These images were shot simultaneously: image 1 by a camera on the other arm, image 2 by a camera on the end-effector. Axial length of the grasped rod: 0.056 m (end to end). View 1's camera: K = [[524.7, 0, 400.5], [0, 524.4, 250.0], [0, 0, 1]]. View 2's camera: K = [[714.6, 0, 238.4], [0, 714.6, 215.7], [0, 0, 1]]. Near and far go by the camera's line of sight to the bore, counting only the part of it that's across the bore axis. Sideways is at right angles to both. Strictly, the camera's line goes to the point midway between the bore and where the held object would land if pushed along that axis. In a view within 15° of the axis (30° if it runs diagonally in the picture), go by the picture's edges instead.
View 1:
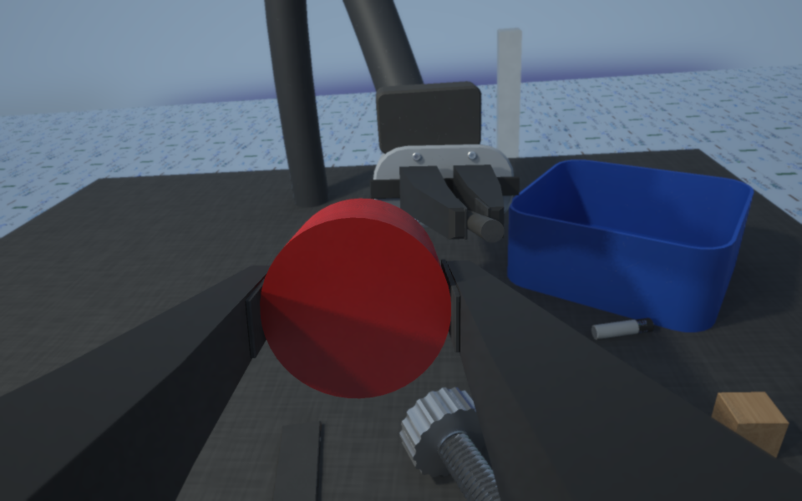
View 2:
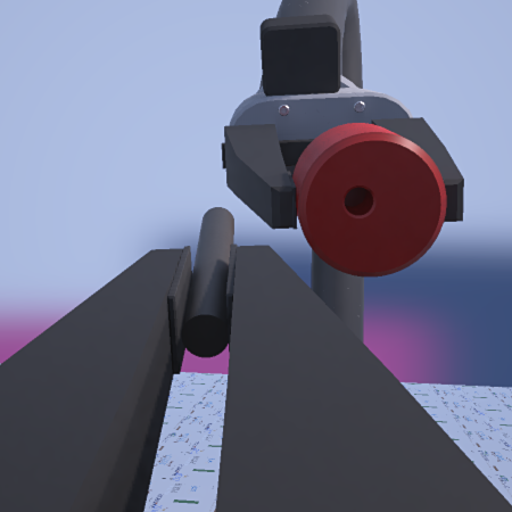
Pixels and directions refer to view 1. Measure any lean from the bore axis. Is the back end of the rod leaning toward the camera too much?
No
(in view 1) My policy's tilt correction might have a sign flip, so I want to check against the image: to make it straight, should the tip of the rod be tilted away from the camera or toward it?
The tip should be tilted away from the camera.
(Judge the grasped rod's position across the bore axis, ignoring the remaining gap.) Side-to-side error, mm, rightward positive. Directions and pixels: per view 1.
35.3 mm
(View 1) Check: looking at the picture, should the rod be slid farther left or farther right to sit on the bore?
Farther left
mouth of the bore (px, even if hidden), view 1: (377, 265)
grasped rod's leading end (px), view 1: (492, 231)
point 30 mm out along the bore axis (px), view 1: (379, 241)
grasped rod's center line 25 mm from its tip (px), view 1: (479, 224)
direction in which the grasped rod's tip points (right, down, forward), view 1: [0.02, 0.13, -0.99]
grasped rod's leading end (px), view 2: (218, 222)
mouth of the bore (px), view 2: (359, 202)
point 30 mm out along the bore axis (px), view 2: (379, 227)
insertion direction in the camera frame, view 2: [0.01, -0.21, 0.98]
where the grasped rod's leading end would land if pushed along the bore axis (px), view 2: (222, 198)
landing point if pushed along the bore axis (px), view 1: (513, 252)
